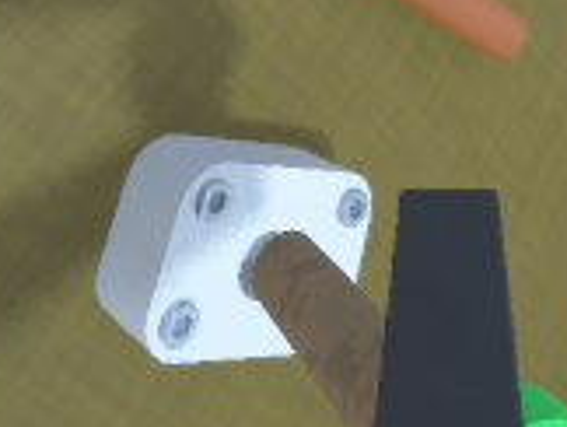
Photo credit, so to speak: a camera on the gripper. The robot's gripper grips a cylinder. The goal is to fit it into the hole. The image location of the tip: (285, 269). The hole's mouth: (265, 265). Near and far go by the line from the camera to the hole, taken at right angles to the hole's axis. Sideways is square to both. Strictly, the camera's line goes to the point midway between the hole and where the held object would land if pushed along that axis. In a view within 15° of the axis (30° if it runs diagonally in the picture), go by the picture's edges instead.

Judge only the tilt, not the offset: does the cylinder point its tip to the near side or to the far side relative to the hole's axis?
Far side
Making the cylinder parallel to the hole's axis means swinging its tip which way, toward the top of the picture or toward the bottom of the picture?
Down
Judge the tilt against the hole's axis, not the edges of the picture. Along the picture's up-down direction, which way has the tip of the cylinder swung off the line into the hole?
Upward
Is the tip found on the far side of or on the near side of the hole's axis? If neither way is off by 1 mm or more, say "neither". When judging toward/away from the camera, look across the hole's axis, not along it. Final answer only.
Near side
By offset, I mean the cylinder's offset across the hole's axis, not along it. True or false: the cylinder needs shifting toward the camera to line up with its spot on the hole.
False
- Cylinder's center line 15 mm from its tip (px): (325, 317)
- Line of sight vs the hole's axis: 40°
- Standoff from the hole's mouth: 2.94 cm
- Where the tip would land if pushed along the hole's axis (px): (183, 203)
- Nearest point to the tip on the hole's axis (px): (374, 336)
